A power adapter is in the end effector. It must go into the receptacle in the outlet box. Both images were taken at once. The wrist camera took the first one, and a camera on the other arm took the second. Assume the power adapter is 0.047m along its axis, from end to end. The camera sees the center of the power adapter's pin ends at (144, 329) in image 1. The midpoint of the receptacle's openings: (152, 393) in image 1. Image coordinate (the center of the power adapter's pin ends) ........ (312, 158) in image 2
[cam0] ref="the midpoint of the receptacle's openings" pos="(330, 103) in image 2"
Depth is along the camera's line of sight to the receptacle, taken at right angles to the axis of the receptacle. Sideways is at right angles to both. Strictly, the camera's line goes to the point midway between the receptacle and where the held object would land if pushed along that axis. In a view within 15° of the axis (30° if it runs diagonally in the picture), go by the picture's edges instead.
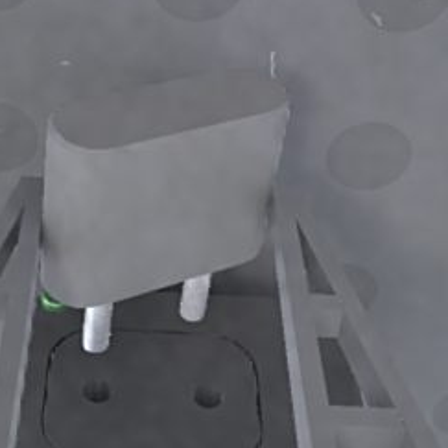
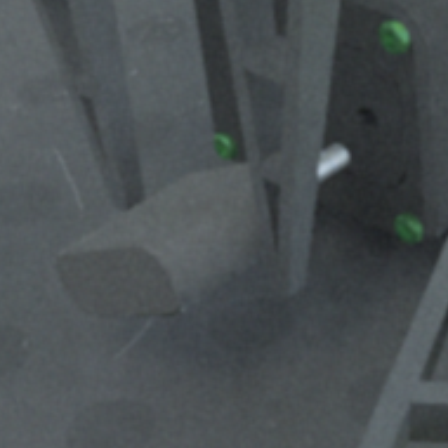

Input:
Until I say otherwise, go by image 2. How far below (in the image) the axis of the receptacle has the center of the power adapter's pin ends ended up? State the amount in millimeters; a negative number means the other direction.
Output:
+6.8
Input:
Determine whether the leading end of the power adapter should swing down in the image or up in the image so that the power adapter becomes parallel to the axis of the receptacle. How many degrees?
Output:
Up, 1.4 degrees
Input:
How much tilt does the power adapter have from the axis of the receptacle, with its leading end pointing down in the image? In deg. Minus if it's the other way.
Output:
+1.4
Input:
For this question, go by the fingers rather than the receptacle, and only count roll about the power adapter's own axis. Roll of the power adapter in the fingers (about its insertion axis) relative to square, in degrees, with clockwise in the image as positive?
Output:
-28.4°
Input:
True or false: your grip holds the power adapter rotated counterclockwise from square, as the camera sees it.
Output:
True
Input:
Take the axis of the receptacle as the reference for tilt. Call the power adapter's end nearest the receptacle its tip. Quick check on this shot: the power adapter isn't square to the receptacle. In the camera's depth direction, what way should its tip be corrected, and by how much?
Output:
Away from the camera, 1.7°
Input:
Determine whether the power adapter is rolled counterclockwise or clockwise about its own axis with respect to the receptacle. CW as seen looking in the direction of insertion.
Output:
Counterclockwise
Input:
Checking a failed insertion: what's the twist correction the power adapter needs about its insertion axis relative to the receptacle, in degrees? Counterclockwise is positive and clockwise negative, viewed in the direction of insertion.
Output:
-28.4°
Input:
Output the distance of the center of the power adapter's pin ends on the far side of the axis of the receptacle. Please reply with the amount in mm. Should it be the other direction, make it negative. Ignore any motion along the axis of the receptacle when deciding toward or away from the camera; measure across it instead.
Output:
+3.4
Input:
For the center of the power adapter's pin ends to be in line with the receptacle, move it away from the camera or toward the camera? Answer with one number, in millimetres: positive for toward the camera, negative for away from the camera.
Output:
+3.4
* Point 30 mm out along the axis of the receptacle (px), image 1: (163, 265)
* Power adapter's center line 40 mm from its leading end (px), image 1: (168, 144)
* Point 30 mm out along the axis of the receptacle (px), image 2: (215, 177)
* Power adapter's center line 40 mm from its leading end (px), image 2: (146, 262)
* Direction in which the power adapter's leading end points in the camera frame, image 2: [0.65, -0.44, 0.62]
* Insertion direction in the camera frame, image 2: [0.63, -0.45, 0.64]
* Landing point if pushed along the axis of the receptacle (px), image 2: (341, 139)
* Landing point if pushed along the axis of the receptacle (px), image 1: (142, 361)
